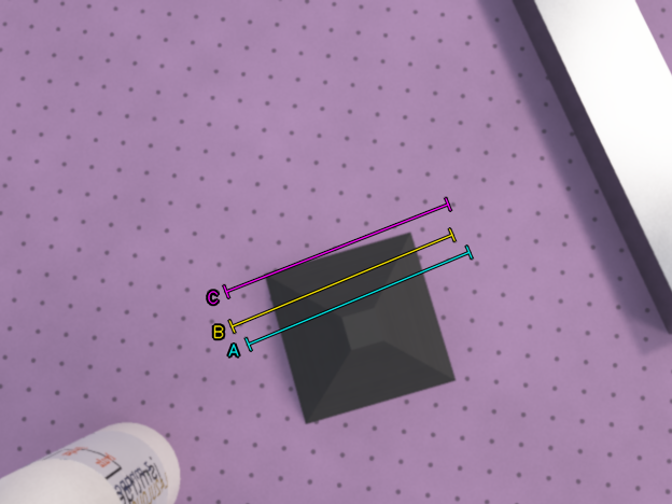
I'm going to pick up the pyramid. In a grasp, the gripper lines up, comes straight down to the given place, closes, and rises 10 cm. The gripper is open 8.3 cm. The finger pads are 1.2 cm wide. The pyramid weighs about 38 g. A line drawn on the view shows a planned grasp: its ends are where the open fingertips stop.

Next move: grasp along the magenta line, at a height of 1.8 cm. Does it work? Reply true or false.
false
